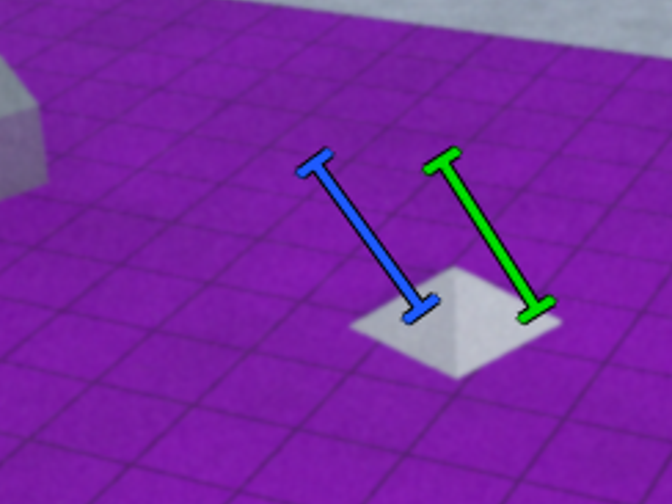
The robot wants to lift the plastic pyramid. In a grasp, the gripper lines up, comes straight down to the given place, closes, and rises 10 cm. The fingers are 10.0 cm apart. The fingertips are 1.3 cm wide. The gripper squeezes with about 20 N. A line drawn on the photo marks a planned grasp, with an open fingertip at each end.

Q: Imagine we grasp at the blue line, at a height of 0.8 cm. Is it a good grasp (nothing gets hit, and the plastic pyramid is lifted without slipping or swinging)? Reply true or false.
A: false
